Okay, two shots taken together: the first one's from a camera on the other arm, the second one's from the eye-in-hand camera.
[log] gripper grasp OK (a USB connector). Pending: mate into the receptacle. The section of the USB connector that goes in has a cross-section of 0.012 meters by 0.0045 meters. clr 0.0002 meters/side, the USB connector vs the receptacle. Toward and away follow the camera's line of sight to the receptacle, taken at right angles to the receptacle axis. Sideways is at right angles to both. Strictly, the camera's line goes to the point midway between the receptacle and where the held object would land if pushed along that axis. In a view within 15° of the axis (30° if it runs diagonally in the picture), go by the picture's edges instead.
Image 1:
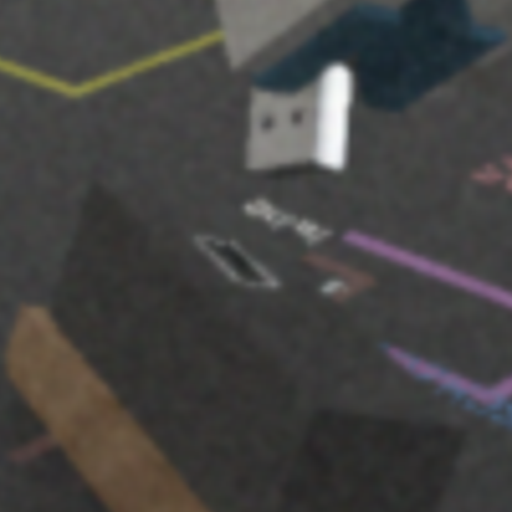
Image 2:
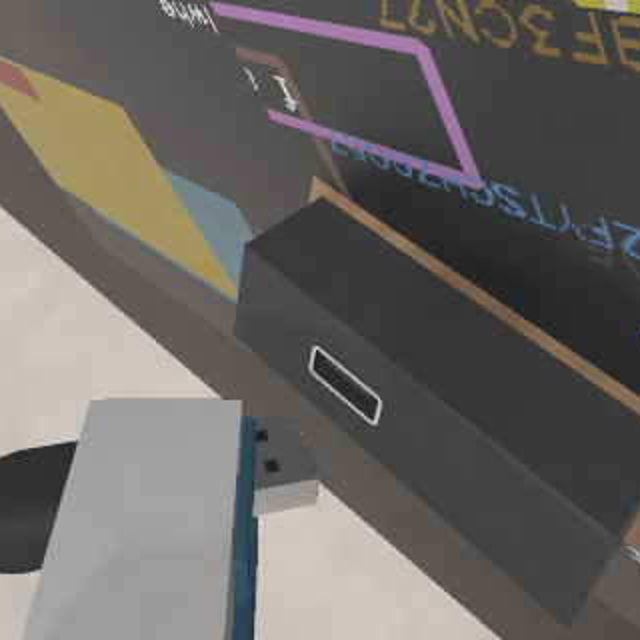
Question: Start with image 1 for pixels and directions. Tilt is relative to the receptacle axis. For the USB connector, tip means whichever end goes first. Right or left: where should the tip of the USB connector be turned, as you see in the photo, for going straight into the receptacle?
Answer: left
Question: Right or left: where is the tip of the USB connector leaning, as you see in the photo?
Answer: right
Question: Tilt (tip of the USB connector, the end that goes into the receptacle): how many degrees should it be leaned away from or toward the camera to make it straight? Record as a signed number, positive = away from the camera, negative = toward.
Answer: 27°
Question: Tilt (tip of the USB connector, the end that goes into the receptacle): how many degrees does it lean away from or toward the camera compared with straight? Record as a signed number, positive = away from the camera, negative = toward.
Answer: -27°
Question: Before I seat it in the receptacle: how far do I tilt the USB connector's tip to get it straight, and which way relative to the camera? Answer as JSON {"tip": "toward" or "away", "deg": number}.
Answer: {"tip": "away", "deg": 27}
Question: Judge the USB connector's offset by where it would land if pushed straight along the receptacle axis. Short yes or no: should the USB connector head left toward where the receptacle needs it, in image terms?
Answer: Yes
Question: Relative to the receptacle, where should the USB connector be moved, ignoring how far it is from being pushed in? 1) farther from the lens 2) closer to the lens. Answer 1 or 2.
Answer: 1
